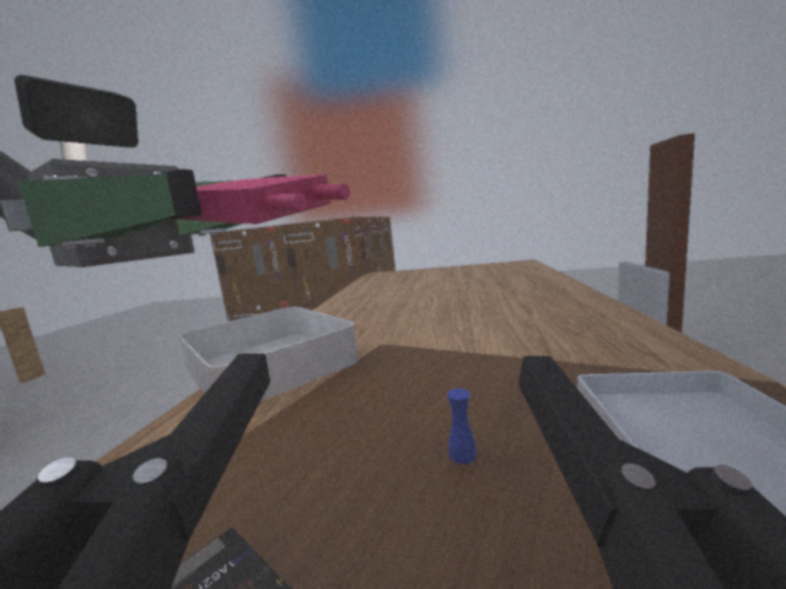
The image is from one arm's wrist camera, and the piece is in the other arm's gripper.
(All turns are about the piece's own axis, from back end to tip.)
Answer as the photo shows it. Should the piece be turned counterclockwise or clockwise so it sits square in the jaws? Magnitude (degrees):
Clockwise, 10 deg

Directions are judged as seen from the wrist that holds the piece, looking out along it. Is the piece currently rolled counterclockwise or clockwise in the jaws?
Clockwise

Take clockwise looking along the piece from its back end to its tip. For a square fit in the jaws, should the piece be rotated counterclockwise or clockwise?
Counterclockwise
